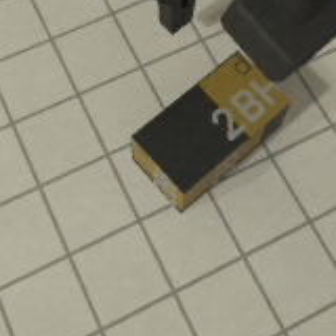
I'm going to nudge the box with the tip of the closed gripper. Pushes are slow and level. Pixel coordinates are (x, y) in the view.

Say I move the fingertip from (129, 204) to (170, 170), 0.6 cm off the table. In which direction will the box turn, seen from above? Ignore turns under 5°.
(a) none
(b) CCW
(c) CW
a
